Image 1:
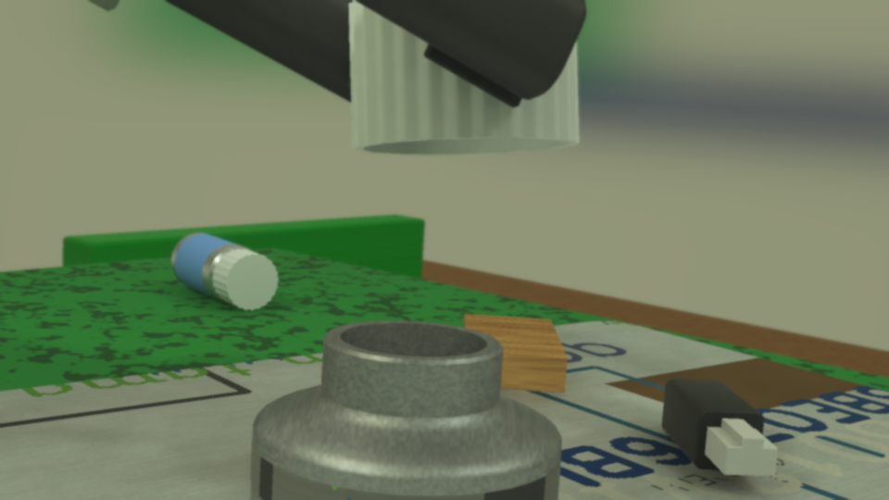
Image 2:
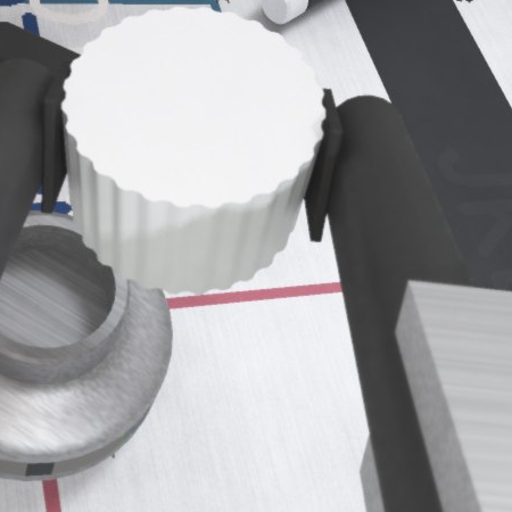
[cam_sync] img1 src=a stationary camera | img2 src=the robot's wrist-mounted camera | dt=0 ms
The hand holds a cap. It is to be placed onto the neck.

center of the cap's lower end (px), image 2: (184, 194)

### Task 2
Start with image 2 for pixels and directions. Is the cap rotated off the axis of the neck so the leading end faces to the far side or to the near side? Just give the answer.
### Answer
far side
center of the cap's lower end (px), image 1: (465, 146)
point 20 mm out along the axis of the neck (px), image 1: (419, 243)
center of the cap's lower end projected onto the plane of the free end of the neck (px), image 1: (451, 364)
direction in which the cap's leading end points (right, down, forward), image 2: [-0.05, 0.56, 0.83]

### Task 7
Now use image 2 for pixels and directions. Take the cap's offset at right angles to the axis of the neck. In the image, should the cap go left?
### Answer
Yes
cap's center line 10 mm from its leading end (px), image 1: (464, 92)
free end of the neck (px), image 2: (46, 283)
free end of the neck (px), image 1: (413, 339)
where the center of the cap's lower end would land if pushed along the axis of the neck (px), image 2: (143, 303)
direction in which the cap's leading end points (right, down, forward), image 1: [0.03, 1.00, 0.01]
